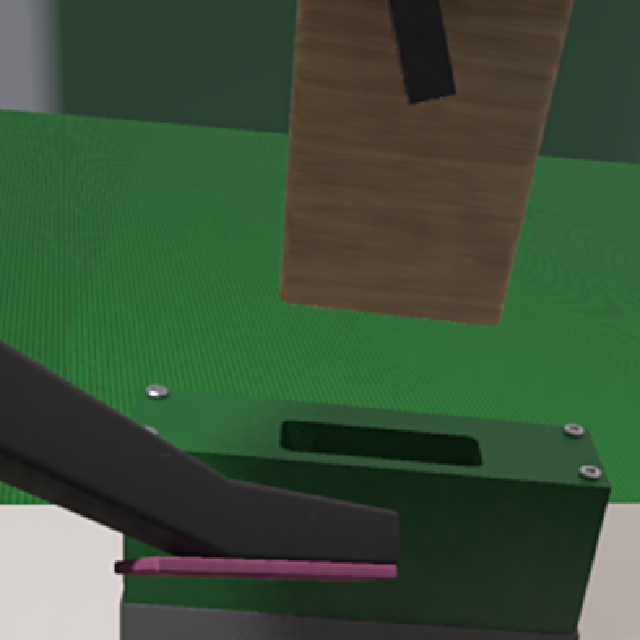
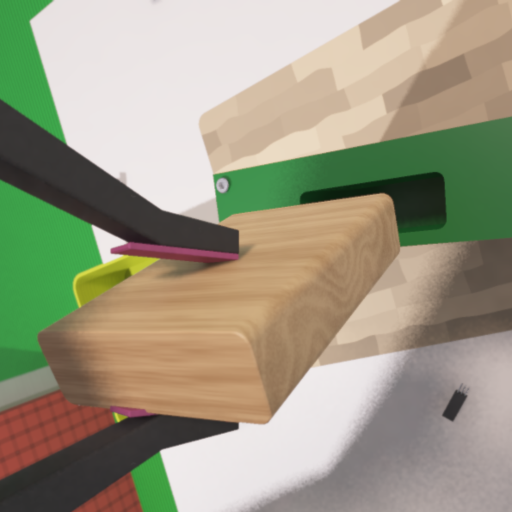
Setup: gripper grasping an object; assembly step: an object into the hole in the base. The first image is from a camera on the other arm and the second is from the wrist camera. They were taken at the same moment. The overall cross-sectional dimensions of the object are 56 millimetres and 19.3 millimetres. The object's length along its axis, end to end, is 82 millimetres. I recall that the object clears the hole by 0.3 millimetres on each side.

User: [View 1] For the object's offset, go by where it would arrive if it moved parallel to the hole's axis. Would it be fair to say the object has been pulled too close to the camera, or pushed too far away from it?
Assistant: pulled
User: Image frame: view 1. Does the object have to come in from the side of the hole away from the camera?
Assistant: No
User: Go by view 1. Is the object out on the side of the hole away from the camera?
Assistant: No
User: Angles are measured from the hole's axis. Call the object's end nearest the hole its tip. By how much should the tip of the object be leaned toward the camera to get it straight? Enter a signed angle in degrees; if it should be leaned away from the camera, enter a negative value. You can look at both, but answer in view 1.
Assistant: 14.8°
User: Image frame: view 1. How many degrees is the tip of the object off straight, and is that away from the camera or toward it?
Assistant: 14.8°, away from the camera
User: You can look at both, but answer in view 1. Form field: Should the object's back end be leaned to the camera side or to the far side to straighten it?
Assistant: The back end should be leaned 14.8° to the far side.
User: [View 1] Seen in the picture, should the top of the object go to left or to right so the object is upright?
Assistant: left
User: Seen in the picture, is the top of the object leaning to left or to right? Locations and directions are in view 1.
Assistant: right
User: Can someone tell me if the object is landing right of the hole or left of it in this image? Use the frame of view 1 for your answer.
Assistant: It's landing left of it.
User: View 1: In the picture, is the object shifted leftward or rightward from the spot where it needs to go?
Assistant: It's shifted leftward.
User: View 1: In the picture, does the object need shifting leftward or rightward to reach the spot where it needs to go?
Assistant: It needs shifting rightward.
